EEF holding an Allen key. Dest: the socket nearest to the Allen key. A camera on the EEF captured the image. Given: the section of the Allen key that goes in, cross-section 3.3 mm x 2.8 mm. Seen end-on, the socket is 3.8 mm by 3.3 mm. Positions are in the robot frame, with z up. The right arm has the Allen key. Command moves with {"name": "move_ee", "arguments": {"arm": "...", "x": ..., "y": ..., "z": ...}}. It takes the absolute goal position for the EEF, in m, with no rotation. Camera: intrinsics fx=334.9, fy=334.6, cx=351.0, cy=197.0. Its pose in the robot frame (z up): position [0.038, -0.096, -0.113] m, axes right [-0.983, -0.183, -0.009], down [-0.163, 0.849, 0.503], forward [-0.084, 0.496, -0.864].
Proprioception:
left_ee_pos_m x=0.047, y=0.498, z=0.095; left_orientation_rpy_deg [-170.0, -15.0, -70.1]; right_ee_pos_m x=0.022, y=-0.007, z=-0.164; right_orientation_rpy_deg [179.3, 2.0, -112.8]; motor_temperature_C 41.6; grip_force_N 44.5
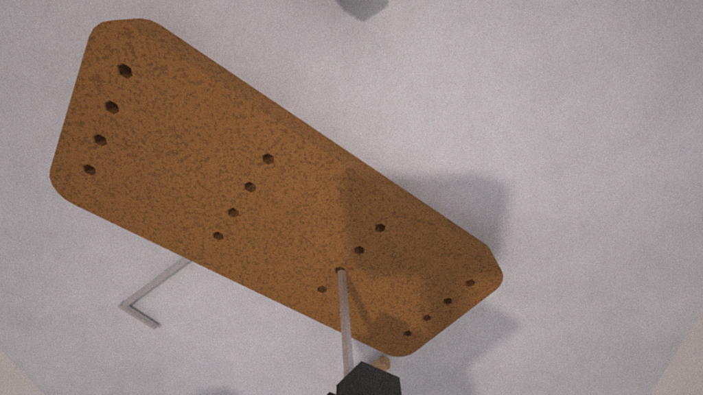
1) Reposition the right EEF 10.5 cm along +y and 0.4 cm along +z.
{"name": "move_ee", "arguments": {"arm": "right", "x": 0.022, "y": 0.098, "z": -0.160}}
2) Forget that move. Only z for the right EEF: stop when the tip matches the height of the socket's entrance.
{"name": "move_ee", "arguments": {"arm": "right", "x": 0.022, "y": -0.007, "z": -0.166}}
